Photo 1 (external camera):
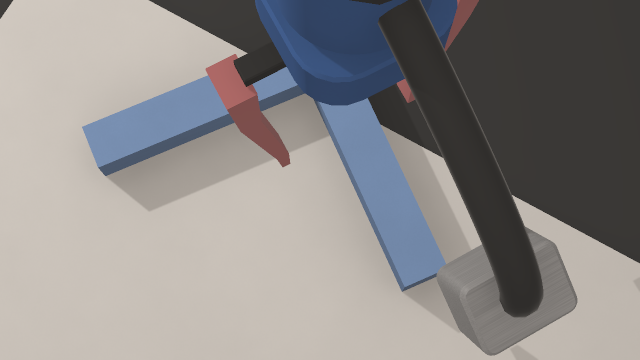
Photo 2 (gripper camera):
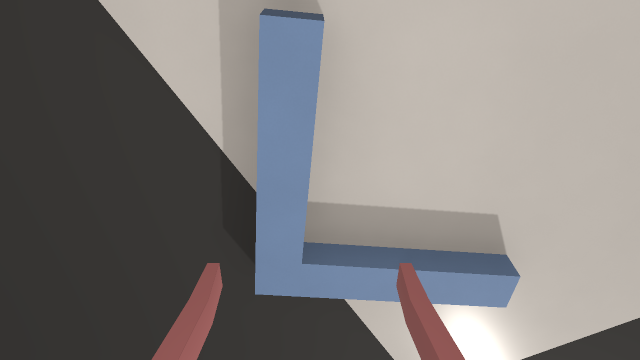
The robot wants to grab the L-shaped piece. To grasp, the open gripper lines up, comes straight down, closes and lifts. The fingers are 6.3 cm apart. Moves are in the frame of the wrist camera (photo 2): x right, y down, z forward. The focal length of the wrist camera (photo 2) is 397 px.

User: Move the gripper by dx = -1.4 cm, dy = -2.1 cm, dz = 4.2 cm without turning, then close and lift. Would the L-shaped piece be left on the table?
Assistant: Yes
